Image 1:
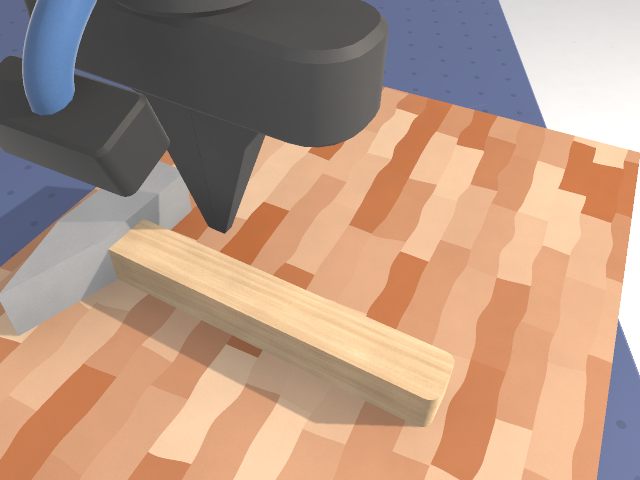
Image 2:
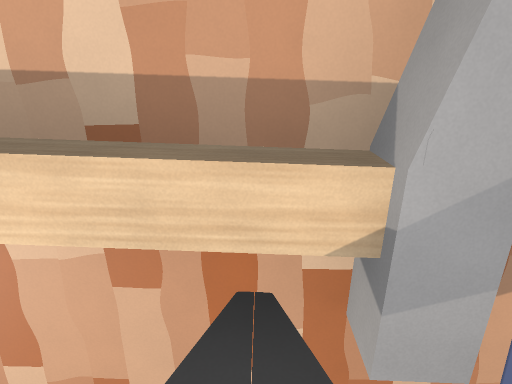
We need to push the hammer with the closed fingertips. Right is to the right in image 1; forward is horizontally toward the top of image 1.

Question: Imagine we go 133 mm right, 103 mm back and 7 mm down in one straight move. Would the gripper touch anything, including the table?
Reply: Yes
